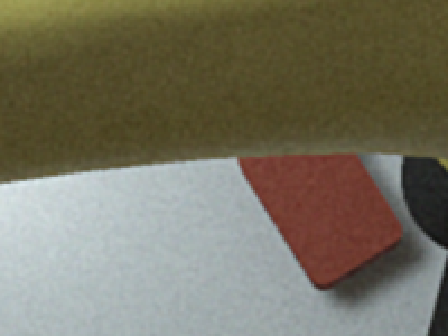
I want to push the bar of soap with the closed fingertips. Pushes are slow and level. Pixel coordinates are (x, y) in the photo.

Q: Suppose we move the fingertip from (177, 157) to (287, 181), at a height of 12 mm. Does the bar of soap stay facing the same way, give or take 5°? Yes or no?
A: No
